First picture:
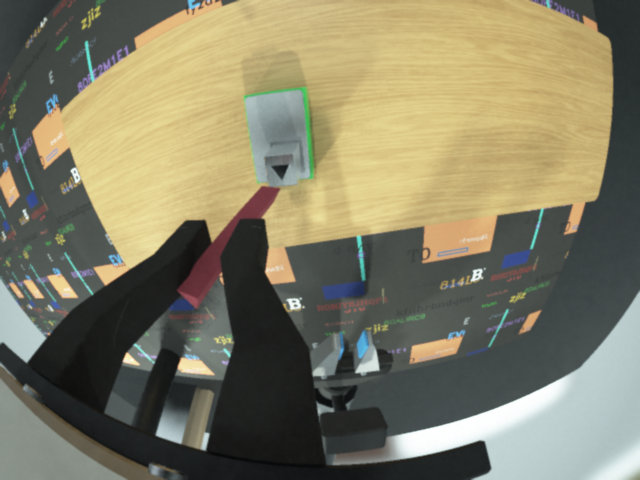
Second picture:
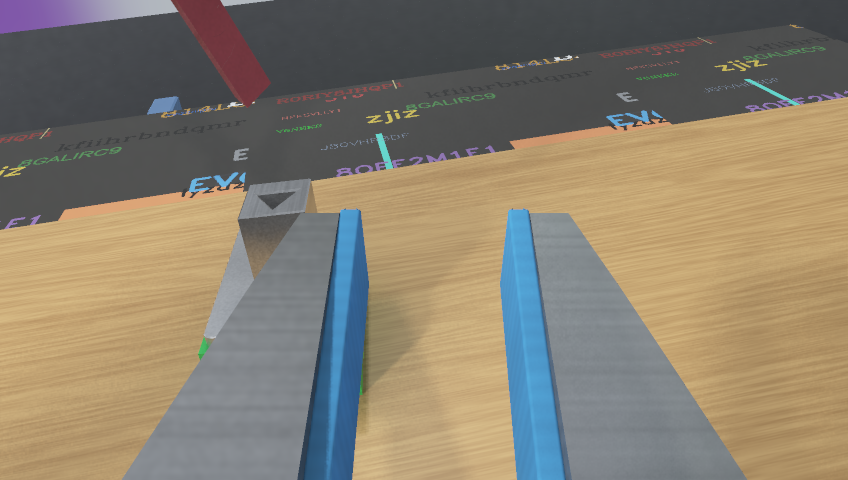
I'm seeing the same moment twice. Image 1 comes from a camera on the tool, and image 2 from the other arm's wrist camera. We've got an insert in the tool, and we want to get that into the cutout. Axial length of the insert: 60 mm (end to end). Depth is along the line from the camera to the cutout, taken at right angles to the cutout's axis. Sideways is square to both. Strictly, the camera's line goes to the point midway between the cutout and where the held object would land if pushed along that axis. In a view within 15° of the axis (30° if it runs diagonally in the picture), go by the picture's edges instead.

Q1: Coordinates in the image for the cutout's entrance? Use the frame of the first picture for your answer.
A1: (280, 170)

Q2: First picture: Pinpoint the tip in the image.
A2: (272, 192)

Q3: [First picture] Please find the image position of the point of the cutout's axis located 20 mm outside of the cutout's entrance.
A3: (273, 183)

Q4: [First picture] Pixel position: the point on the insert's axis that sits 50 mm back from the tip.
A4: (206, 275)

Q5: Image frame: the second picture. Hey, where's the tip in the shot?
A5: (251, 96)

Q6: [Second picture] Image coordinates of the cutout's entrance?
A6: (275, 196)

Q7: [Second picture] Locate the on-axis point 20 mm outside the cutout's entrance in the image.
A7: (257, 122)

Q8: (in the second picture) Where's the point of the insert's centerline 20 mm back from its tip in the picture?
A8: (200, 16)

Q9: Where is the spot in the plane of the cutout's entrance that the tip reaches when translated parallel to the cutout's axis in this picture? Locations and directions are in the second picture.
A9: (275, 199)

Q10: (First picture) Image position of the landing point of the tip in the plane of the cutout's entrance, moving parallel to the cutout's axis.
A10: (281, 173)

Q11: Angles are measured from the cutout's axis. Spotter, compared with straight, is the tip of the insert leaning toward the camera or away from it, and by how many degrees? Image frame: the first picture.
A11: Toward the camera, 17°

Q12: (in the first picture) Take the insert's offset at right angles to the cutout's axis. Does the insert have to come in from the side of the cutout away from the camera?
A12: Yes

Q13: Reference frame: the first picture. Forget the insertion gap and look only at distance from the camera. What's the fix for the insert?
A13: Move it toward the camera.

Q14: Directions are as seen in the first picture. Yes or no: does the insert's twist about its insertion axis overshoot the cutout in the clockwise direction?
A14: Yes

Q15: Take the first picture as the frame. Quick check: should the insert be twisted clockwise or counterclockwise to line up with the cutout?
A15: counterclockwise

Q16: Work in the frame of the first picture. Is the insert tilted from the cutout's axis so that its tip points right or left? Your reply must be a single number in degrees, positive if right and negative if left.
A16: 10

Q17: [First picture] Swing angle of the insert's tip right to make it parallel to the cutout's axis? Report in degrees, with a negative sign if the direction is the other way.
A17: -10

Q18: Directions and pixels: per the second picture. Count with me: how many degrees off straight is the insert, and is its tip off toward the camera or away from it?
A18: 4 degrees, away from the camera.

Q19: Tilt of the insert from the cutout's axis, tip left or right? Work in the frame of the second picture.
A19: right

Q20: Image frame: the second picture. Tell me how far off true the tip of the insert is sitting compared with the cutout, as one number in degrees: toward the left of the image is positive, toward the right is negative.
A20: -19°
